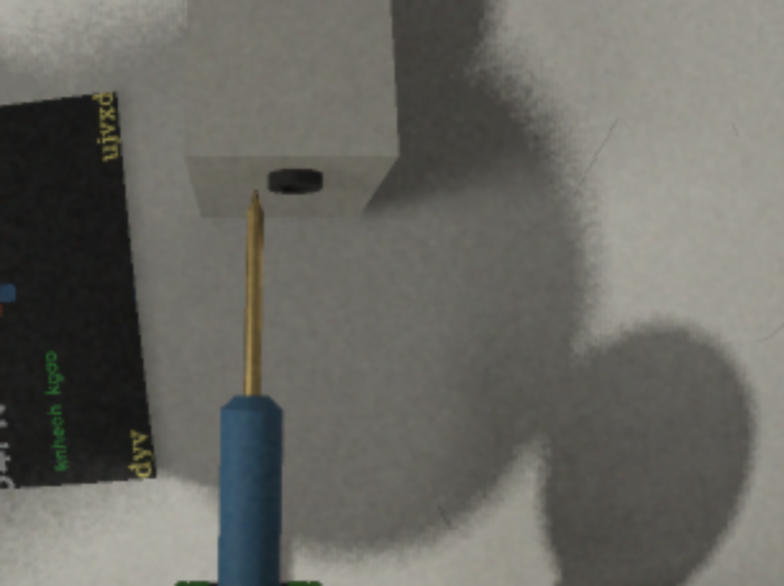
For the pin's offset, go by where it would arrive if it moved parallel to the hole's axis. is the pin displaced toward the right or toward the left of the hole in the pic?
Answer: toward the left
